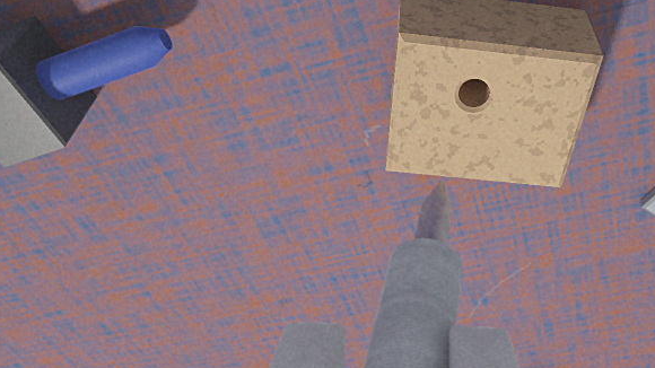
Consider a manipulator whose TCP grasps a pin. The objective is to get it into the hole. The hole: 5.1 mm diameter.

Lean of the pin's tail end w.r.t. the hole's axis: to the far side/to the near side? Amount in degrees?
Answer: near side, 2°

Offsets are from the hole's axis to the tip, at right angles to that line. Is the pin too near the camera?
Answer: Yes

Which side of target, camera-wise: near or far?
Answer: Near.

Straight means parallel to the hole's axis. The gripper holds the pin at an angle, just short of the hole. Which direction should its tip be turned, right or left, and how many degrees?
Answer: Left, 7 degrees
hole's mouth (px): (474, 95)
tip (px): (441, 182)
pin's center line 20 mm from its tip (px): (422, 286)
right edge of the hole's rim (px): (490, 93)
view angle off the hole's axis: 30°
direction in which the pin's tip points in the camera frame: [0.12, -0.69, 0.72]
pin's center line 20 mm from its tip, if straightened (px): (445, 289)
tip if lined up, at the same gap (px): (485, 195)
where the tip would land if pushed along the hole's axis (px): (437, 82)
